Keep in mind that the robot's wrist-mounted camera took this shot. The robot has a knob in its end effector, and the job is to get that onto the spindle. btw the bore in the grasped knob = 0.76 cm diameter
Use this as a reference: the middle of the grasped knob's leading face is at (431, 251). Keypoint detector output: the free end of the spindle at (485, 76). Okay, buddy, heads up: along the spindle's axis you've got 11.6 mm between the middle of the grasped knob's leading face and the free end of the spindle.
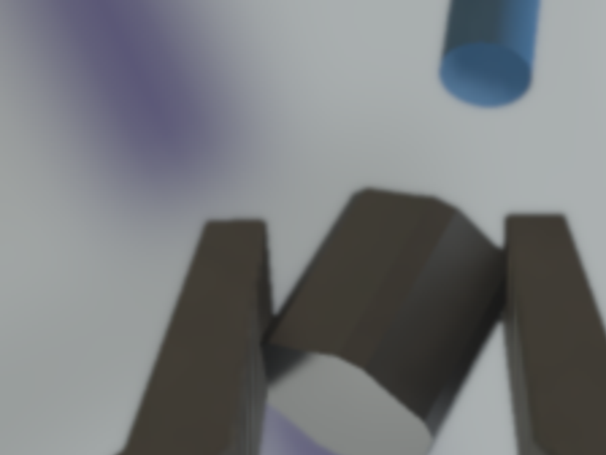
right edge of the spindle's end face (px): (532, 82)
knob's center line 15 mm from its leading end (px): (341, 405)
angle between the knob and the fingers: 37°
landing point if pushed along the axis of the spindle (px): (448, 136)
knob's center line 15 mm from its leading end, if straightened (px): (407, 420)

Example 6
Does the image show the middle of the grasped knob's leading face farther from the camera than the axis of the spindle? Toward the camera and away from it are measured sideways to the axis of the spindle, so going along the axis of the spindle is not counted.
yes

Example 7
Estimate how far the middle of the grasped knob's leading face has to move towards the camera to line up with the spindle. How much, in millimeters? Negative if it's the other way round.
8

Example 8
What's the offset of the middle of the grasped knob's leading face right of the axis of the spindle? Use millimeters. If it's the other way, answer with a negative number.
-2

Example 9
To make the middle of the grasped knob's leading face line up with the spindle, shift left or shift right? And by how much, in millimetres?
right, 2 mm
